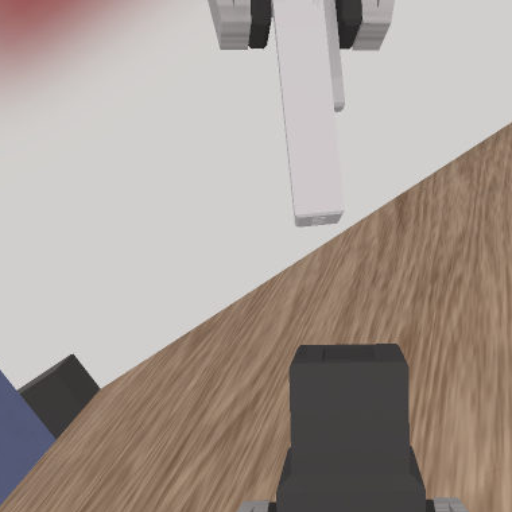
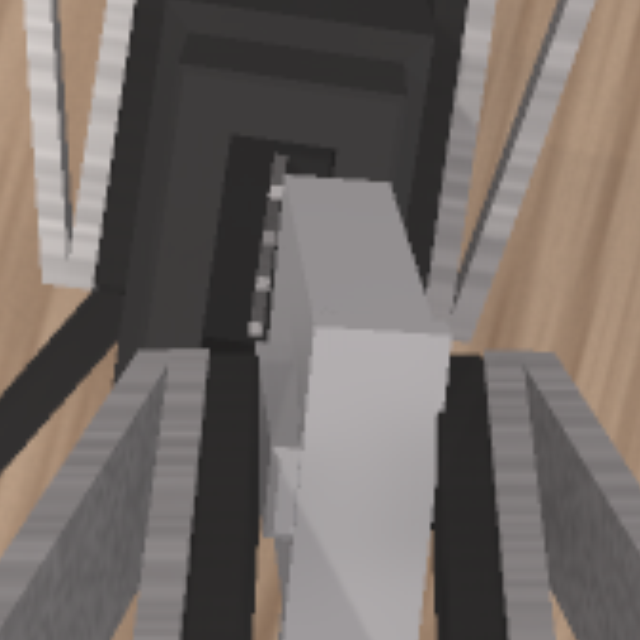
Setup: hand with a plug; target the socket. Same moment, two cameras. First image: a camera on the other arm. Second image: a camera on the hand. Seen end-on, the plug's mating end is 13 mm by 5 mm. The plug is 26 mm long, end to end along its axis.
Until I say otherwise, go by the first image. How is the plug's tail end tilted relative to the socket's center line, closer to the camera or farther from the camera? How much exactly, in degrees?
farther, 4 deg

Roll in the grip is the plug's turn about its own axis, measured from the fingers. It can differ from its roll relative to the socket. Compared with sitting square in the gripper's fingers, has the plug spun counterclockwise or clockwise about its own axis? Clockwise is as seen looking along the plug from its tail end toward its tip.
clockwise

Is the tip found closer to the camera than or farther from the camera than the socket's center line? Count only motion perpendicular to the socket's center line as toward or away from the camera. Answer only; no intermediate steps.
closer

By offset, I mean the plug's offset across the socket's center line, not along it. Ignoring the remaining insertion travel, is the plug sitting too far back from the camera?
No.

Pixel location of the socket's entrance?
[348, 352]

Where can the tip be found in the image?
[318, 220]

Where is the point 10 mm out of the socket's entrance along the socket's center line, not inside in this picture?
[347, 261]

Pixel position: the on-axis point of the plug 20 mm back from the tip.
[299, 31]

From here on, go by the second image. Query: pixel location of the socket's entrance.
[265, 267]

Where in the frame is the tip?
[323, 306]

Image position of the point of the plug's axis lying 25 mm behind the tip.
[364, 497]

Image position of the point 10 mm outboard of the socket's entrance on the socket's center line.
[260, 312]

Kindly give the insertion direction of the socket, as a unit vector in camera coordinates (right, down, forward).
[-0.03, -0.16, 0.99]

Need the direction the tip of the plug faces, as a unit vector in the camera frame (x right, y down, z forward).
[-0.10, -0.24, 0.97]

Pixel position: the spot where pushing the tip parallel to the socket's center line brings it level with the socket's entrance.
[326, 242]

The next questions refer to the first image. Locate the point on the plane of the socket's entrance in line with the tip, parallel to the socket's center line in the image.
[321, 355]

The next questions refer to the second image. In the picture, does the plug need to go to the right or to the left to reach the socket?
It needs to go to the left.

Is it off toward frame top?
Yes
